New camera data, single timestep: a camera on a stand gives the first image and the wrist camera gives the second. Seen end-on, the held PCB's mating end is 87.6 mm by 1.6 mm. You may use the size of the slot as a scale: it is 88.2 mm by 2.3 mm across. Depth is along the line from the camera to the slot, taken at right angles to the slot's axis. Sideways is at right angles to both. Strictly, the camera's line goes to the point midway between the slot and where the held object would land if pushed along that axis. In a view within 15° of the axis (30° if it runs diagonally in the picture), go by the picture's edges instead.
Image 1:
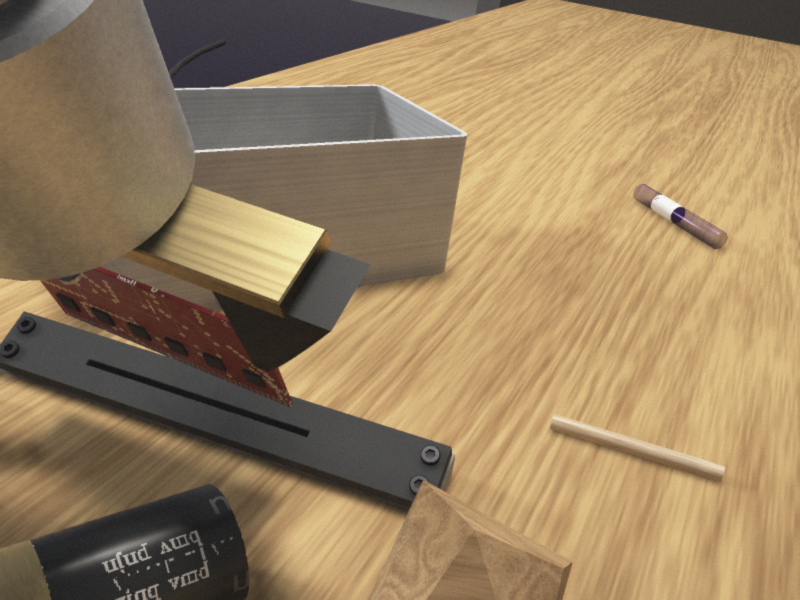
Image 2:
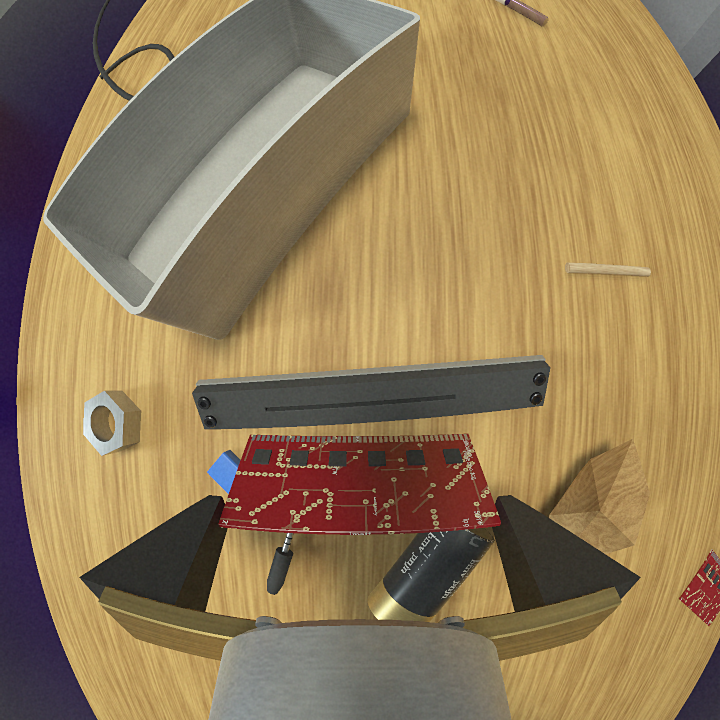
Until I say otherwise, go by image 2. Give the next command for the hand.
Twist the held PCB 5° counterclockwise, as seen from its back end. Shift the held PCB 1.4 mm to the far side. Then slide it straight in.
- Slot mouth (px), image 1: (193, 396)
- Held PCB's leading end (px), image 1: (174, 357)
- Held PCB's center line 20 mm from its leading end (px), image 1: (155, 326)
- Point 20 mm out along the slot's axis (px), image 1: (177, 369)
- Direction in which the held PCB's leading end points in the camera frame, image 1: [0.06, 0.53, 0.84]
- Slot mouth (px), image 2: (359, 404)
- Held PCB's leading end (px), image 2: (359, 437)
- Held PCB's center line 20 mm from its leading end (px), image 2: (359, 473)
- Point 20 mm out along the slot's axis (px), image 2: (359, 431)
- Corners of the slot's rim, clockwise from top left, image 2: (268, 407), (452, 395), (452, 399), (269, 411)
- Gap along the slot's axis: 25.7 mm
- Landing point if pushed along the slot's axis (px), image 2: (359, 401)
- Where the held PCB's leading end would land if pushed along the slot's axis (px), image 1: (195, 393)
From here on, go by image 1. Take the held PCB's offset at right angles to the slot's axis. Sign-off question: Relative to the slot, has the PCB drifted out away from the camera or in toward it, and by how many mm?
Out away from the camera, 0.8 mm
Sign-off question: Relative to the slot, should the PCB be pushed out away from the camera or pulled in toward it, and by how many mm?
In toward the camera, 0.8 mm
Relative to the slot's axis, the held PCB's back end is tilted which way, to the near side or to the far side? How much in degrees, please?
1° to the near side
